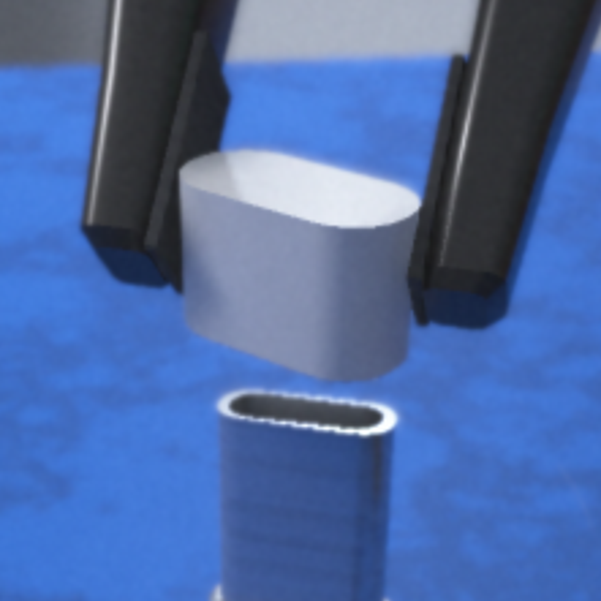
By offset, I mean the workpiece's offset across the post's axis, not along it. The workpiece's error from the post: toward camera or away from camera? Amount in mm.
Toward camera, 5.3 mm.
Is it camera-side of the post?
Yes.
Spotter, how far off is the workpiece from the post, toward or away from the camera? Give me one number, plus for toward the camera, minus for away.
+5.3 mm
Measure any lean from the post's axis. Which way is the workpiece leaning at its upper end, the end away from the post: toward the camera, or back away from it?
Toward the camera
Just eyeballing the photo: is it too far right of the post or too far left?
It's too far left.
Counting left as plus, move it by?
-1.2 mm
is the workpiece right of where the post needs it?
no
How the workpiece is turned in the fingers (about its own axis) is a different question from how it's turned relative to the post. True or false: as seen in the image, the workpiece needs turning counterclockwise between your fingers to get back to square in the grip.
True
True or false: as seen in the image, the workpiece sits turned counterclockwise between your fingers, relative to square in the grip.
False
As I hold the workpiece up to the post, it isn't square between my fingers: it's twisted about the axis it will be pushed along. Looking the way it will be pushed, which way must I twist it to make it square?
Counterclockwise
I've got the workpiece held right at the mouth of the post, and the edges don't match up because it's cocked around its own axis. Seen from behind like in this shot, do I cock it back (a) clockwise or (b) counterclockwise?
b
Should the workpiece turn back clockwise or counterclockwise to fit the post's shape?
counterclockwise
